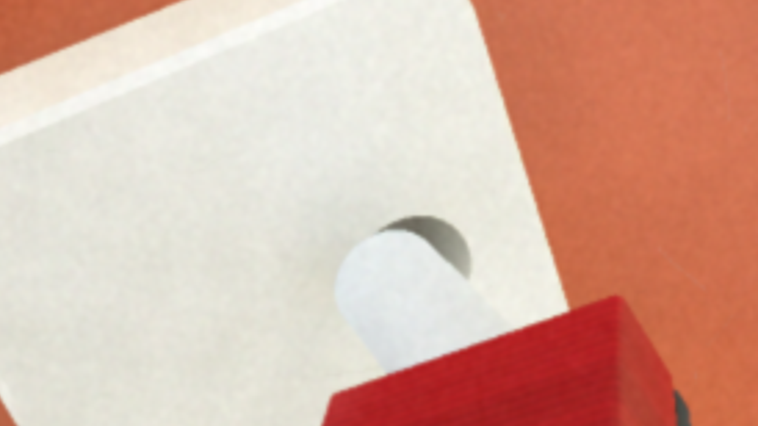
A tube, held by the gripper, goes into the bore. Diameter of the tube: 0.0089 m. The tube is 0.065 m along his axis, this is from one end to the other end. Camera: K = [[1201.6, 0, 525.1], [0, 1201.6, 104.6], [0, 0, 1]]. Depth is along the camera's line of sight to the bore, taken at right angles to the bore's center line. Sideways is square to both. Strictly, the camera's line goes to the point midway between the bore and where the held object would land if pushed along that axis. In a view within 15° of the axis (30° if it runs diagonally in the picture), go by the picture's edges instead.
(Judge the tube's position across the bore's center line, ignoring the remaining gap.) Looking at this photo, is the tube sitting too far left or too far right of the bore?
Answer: It's sitting too far left.
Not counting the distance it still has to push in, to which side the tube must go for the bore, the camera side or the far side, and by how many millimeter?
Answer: To the far side, 4 mm.
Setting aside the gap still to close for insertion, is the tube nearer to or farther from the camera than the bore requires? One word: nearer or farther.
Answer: nearer
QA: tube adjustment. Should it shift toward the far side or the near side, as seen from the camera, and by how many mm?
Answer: Far side, 4 mm
